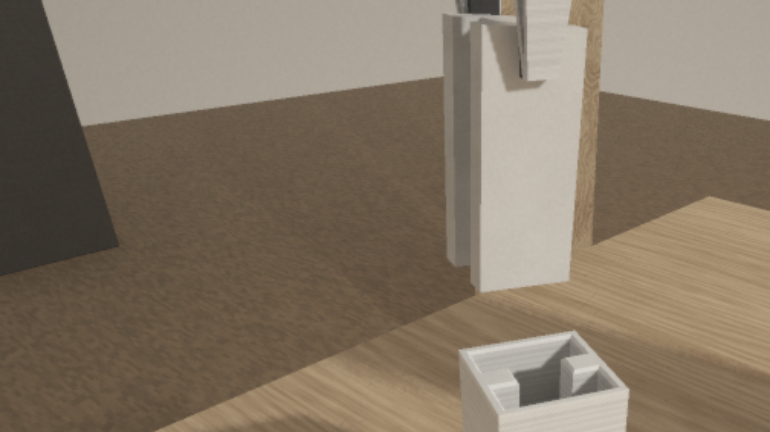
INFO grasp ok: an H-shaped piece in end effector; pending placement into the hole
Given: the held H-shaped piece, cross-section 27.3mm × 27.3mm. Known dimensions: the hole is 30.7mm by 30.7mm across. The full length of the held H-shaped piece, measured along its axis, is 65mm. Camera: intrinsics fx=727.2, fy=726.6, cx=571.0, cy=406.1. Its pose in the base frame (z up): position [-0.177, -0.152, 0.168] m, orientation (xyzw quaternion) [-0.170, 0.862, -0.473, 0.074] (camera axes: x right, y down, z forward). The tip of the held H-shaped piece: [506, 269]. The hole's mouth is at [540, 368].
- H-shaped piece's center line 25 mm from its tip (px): [508, 183]
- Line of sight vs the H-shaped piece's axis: 69 deg
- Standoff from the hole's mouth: 16.5 mm
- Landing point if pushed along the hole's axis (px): [507, 319]
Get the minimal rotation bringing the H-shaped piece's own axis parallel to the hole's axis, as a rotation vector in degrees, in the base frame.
[-2, 2, 0]
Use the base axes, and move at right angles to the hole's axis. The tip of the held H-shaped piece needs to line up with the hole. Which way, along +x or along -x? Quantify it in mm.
21.2 mm -x
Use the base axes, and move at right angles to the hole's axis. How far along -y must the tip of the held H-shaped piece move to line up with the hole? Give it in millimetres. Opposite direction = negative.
-23.4
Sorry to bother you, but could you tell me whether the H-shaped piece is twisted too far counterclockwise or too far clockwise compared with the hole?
Counterclockwise
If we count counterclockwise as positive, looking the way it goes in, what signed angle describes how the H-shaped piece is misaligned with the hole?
4°
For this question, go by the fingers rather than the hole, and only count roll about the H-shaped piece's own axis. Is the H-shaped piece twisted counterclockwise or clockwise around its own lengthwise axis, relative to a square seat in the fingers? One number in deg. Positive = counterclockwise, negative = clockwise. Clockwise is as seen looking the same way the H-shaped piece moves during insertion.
-2
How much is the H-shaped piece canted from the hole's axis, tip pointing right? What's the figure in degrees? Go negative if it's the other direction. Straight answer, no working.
-2
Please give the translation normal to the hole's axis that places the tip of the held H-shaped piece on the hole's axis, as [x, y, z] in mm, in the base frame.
[-21.2, 23.4, 0.0]
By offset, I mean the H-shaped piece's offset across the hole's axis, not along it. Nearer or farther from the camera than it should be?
farther
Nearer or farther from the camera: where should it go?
nearer
